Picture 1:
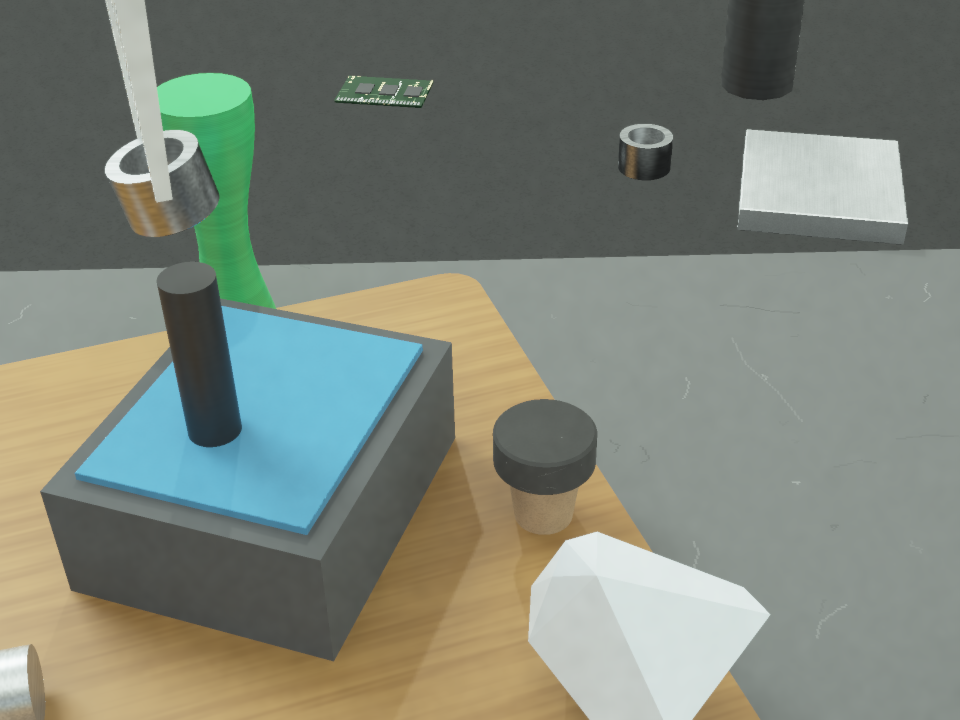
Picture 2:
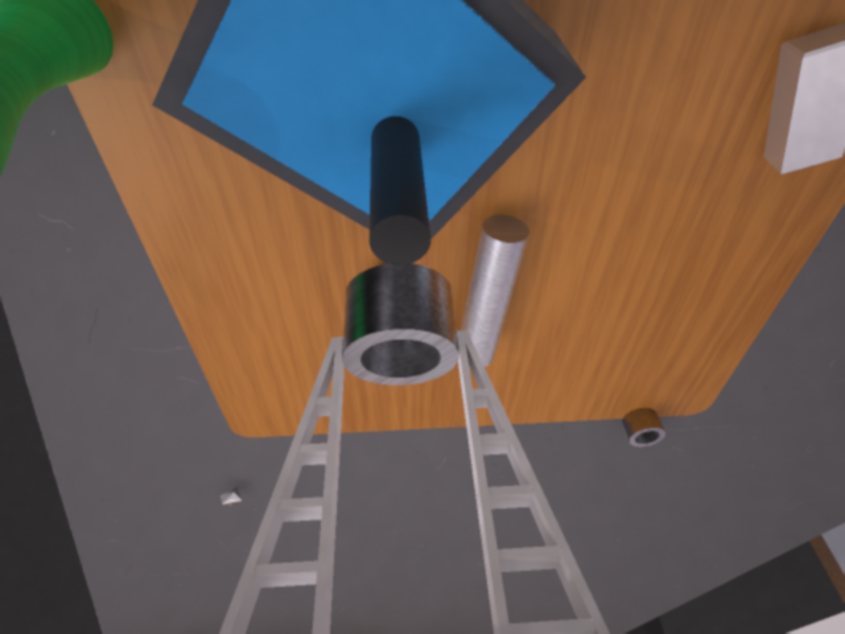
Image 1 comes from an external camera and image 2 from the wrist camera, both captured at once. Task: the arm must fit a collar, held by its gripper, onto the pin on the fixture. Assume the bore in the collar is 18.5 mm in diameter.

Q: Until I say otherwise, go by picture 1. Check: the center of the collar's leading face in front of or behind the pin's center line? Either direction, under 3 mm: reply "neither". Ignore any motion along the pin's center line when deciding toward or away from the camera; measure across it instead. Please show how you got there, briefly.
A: Picture 1: leading end at [174, 209], pin at [186, 277]
Picture 2: leading end at [399, 295], pin at [400, 241]
Let g be the gap along the axis, d the offset away from picture 1's camera, and s the offset to the right in picture 1
s ≈ 0.4 mm
In picture 1 it looks 19.5 mm out along the axis: 0.85 g + 0.53 d = 19.5
In picture 2 it looks -0.9 mm across the axis (right is positive): -1.0 d + 0.06 s = -0.9
Solving: g = 22.4 mm, d = 0.9 mm
So: neither
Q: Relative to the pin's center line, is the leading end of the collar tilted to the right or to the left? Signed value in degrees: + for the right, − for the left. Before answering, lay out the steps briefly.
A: Leading end at [174, 209]
10 mm back along its center line: [162, 180]
If it were straight, that would be at [169, 178]
The difference has a component of 7.2 px to the left
At about 3.66 px/mm, that's 7.2 / 3.66 = 2.0 mm
Its back end leans asin(2.0 / 10) = 12° that way, so its leading end points to the right
So: 12
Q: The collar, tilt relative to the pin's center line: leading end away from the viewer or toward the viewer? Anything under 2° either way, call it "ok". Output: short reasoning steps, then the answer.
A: If it were straight, the collar would be seen about 61° from end-on
It's seen about 61° from end-on
Its back end leans 61 - 61 = 0°
So: ok
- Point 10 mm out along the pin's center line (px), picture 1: [180, 248]
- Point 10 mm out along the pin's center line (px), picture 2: [401, 264]
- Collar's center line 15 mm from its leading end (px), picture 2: [400, 348]
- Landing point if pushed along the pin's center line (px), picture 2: [396, 240]
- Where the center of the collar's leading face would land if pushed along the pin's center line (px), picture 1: [187, 275]
